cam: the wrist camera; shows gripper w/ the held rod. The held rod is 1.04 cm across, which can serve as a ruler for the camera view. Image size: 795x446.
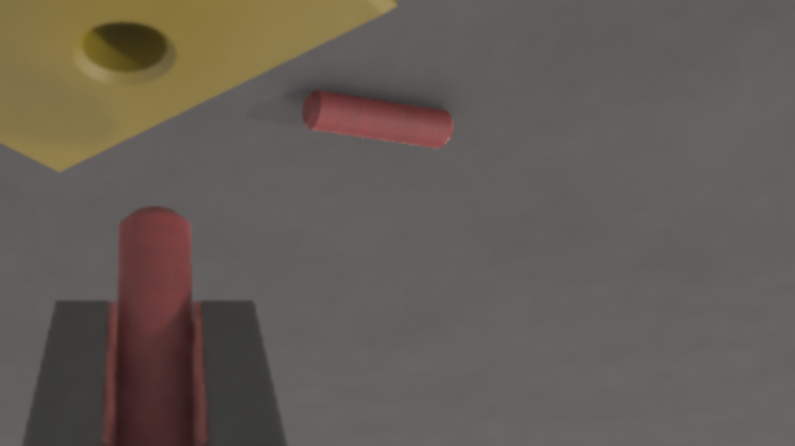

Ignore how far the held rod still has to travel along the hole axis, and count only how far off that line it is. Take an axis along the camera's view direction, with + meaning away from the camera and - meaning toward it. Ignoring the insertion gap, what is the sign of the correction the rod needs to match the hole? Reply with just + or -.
-
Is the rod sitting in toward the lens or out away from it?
out
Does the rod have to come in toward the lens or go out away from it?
in
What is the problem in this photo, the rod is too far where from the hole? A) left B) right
B
